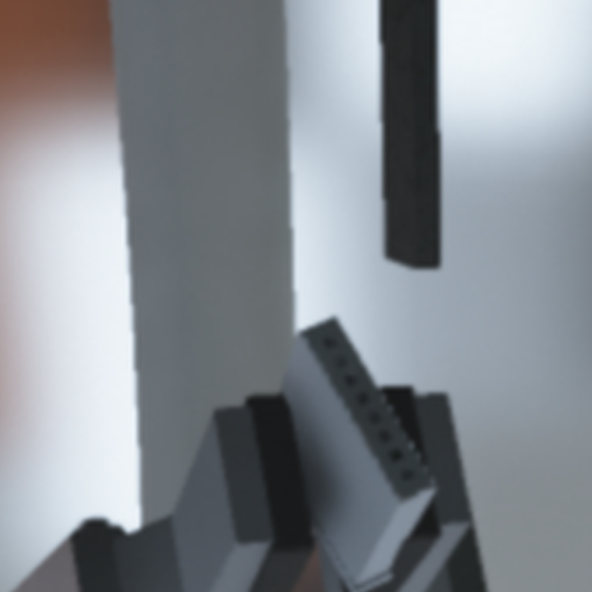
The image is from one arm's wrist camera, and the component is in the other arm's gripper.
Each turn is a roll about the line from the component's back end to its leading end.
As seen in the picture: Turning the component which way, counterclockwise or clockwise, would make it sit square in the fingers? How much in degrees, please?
clockwise, 19°
